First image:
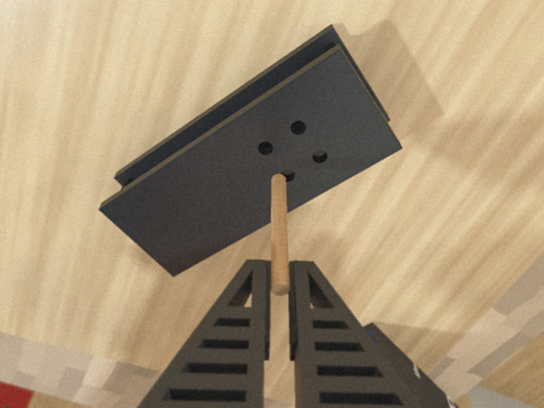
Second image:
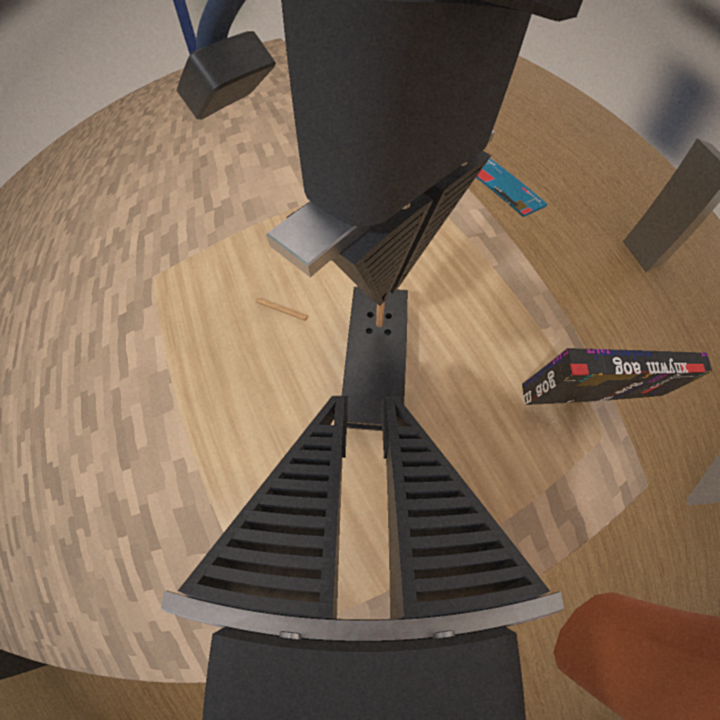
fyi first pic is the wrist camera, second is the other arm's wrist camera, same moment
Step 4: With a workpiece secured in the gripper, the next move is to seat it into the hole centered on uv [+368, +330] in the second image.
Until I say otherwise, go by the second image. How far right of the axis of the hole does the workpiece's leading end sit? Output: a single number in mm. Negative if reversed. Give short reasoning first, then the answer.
Leading end at [379, 324], hole at [368, 330]
Gap along the axis ≈ 10.0 mm
Pushed straight in, it lands at [379, 331]
Its miss has a component of 10.2 px right
Scale that way ≈ 1.5 px/mm
Offset = 10.2 / 1.5 = 6.8 mm
Final answer: +6.8
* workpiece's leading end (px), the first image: [278, 179]
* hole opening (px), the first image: [265, 148]
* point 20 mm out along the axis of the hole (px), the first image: [264, 182]
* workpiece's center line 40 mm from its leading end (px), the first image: [279, 267]
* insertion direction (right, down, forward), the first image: [0.00, -0.57, 0.82]
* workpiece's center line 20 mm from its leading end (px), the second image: [380, 307]
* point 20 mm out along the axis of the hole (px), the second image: [368, 316]
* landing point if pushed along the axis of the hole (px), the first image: [278, 163]
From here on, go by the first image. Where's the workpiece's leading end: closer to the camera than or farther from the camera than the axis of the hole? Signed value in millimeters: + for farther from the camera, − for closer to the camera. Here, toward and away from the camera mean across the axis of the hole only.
+5.3
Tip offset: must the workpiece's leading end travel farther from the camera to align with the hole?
no
